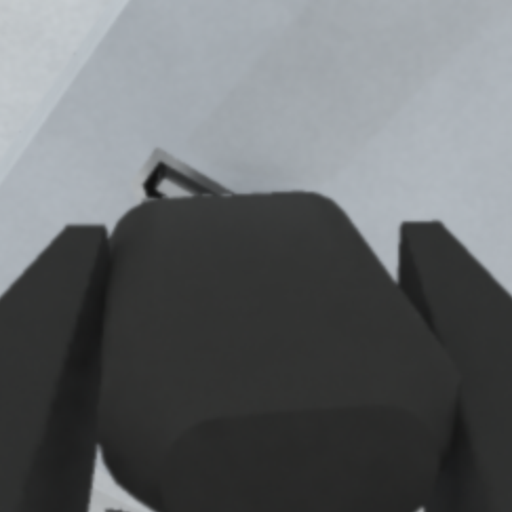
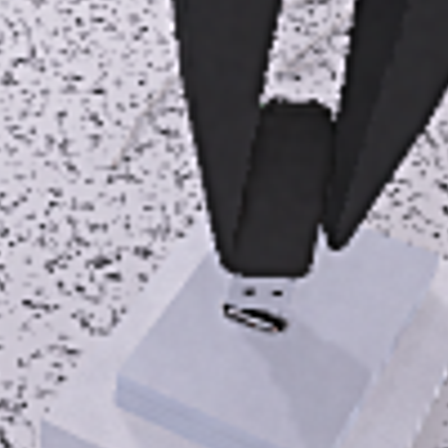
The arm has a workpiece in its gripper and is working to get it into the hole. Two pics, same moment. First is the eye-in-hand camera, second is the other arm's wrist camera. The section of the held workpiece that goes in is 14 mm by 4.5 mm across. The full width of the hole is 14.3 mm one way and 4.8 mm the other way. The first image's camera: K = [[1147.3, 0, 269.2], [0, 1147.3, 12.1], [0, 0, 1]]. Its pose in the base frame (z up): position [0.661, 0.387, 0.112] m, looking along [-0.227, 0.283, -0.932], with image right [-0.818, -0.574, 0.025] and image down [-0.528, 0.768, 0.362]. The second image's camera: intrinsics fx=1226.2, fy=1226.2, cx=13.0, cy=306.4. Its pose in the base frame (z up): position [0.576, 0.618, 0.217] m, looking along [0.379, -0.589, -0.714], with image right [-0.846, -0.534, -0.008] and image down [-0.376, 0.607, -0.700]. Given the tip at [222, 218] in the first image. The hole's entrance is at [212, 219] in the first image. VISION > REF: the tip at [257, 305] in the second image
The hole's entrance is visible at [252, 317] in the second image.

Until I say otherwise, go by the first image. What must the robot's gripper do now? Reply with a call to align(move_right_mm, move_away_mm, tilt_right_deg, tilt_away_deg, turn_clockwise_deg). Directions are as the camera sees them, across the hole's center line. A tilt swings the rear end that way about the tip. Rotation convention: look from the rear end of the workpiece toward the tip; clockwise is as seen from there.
align(-0.9, 1.4, -5, 16, 35)
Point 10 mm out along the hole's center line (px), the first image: [209, 283]
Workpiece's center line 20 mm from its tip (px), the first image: [245, 294]
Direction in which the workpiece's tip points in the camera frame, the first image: [-0.12, -0.09, 0.99]
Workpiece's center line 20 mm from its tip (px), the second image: [273, 222]
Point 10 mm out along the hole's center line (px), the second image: [258, 284]
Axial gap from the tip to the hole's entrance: 2.3 mm
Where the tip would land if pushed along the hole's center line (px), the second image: [255, 312]
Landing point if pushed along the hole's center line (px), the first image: [222, 205]
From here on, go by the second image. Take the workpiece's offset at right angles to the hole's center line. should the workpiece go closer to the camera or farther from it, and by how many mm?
closer to the camera, 1.6 mm
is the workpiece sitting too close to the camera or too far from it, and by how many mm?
too far from the camera, 1.6 mm
